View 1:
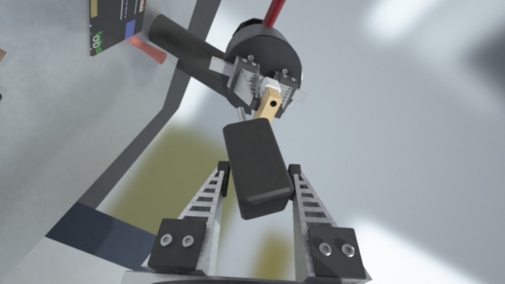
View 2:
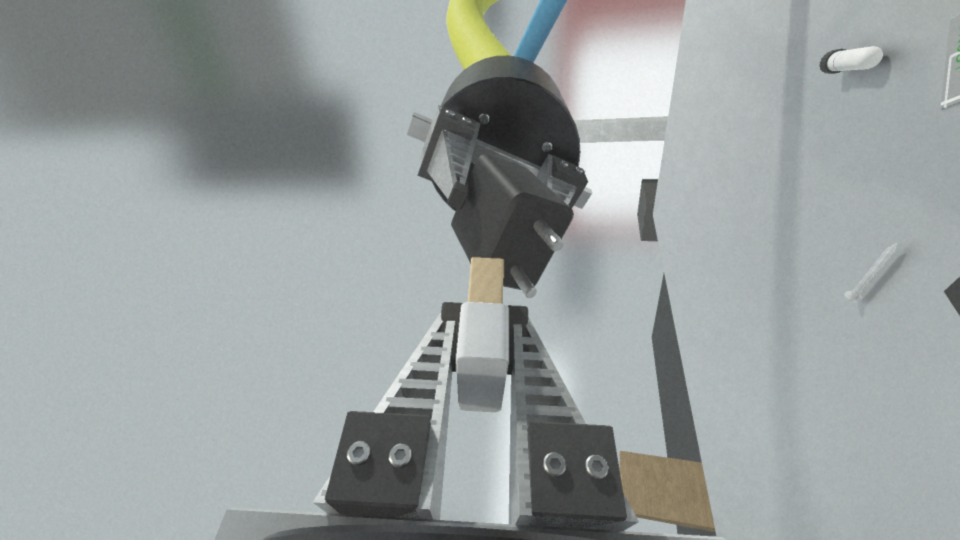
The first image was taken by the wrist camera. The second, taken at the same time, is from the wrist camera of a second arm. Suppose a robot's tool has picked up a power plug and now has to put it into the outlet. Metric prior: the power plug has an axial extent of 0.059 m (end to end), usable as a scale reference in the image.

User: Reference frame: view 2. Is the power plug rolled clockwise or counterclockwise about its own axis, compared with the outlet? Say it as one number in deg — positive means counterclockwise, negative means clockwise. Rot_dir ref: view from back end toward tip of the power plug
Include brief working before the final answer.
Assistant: Across its tip, its midline runs from x=528, y=298 to x=561, y=240
Matched to the outlet, that would run from x=541, y=298 to x=547, y=240
So it's rolled about 25° counterclockwise
Final answer: 25
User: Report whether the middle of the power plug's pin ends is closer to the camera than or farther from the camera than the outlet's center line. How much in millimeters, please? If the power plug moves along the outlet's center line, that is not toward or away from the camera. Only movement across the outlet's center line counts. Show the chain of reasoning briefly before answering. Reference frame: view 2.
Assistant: View 2: tip at x=544, y=270, outlet at x=485, y=289
View 1: tip at x=240, y=118, outlet at x=267, y=115
Let g be the gap along the axis, d the offset away from view 2's camera, and s the offset to the right in view 2
s ≈ 18.5 mm
In view 2 it looks 6.9 mm out along the axis: 0.79 g - 0.61 d + 0.06 s = 6.9
In view 1 it looks -1.3 mm out along the axis: 0.5 g + 0.68 d - 0.54 s = -1.3
Solving: g = 11.0 mm, d = 4.7 mm
Final answer: farther, 4.7 mm
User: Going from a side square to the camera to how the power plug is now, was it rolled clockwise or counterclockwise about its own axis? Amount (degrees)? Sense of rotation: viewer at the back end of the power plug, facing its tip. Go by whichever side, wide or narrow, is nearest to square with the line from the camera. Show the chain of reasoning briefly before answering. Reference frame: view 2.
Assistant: Across its tip, its midline runs from x=528, y=298 to x=561, y=240
Square to the camera, that would run from x=516, y=292 to x=573, y=249
So it's rolled about 31° clockwise
Final answer: clockwise, 31 deg
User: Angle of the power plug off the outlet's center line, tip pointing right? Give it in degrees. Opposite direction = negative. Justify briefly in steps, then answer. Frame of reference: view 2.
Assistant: Tip at x=544, y=270
50 mm back along its center line: x=495, y=206
If it were straight, that would be at x=537, y=177
The difference has a component of 42.6 px left
At about 2.42 px/mm, that's 42.6 / 2.42 = 17.6 mm
Its back end leans asin(17.6 / 50) = 21° that way, so its tip points right
Final answer: 21
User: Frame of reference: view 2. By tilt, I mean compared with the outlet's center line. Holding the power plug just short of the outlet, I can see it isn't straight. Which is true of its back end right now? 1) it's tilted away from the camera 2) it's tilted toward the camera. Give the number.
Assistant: 1
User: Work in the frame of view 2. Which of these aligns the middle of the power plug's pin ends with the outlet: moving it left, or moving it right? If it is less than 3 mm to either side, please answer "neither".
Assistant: left
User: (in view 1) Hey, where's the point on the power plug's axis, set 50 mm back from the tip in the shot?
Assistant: x=261, y=191
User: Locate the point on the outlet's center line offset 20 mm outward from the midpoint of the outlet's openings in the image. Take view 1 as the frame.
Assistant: x=270, y=131
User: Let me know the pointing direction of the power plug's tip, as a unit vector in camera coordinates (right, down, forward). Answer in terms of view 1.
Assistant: [-0.24, -0.82, 0.52]
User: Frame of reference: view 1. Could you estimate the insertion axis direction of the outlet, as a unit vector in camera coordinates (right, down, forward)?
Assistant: [-0.03, -0.59, 0.81]
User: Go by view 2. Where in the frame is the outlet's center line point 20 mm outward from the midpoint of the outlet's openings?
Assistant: x=488, y=242
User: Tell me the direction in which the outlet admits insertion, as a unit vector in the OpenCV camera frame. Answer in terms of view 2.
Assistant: [-0.05, 0.76, -0.65]
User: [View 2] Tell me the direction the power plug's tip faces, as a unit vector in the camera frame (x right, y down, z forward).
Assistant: [0.29, 0.54, -0.79]
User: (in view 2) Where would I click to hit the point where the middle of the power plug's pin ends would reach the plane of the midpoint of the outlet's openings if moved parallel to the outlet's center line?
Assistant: x=546, y=297
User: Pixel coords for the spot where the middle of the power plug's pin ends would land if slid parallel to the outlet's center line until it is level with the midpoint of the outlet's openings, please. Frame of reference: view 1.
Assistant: x=240, y=110
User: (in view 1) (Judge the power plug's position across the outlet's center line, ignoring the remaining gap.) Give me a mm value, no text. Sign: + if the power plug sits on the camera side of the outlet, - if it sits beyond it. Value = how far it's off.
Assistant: 5.6
